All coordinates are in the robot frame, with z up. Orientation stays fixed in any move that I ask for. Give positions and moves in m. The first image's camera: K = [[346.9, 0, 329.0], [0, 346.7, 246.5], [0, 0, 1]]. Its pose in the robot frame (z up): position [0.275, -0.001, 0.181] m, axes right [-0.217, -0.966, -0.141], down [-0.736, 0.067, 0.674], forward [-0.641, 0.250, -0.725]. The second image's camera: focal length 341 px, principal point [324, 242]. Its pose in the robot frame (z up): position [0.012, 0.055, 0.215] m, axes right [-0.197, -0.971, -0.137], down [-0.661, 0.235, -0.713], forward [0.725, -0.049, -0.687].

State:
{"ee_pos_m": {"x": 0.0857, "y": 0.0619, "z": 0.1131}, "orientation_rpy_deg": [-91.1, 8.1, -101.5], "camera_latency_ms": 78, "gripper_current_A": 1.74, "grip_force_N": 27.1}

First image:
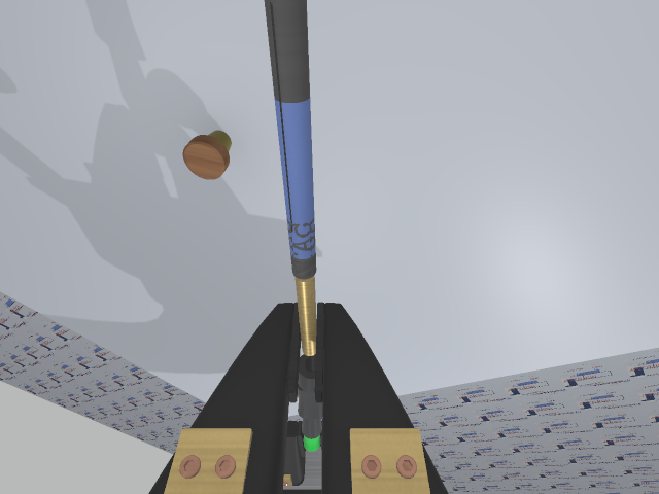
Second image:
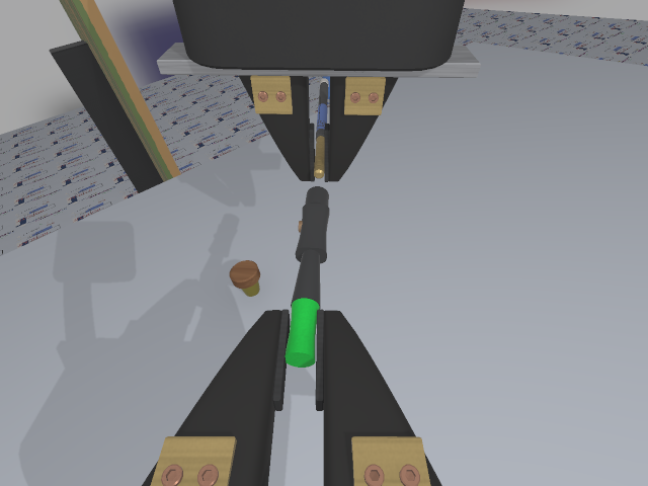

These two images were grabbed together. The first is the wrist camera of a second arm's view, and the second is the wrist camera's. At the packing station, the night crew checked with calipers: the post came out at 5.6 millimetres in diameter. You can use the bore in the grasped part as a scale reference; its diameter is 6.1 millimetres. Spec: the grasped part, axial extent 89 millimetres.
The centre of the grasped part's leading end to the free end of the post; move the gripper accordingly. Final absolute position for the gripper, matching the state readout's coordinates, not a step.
{"x": 0.0997, "y": 0.0583, "z": 0.1155}
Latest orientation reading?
[-91.1, 8.1, -101.5]
